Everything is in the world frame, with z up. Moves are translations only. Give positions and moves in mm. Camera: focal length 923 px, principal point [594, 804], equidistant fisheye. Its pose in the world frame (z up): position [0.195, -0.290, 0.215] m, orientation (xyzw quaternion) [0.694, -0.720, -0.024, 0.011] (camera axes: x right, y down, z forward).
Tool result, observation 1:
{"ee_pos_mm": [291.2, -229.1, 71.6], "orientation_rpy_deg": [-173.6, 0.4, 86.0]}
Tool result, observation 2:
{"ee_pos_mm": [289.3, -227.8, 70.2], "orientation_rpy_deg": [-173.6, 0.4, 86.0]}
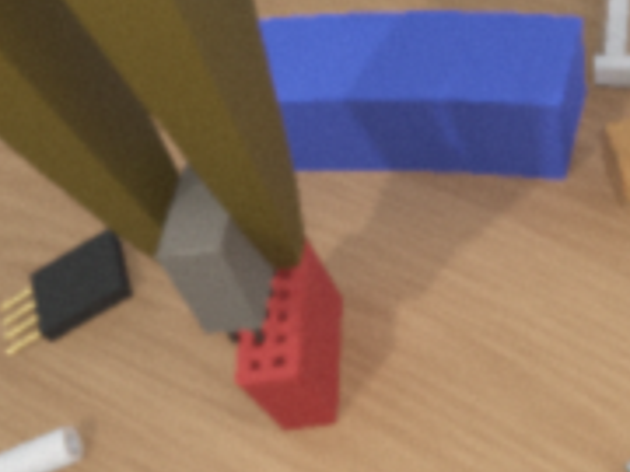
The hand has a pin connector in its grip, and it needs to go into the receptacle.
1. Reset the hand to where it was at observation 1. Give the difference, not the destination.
[1.9, -1.3, 1.4]
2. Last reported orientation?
[-173.6, 0.4, 86.0]
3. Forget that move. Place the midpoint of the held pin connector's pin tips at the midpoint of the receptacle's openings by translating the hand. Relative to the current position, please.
[-1.5, 0.0, -6.4]
